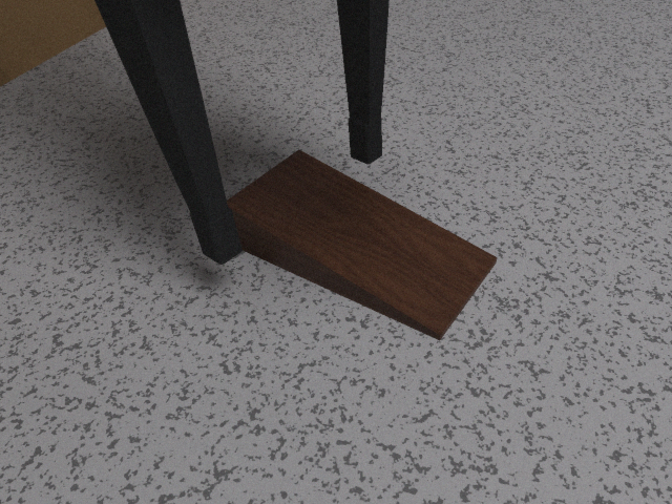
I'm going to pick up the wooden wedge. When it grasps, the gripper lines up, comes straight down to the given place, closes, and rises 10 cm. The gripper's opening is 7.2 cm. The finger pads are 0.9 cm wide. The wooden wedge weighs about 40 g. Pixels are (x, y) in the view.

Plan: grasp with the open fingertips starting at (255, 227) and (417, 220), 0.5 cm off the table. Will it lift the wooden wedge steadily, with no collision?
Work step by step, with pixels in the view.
Way in: a finger hits the wooden wedge at (246, 188).
Answer: No
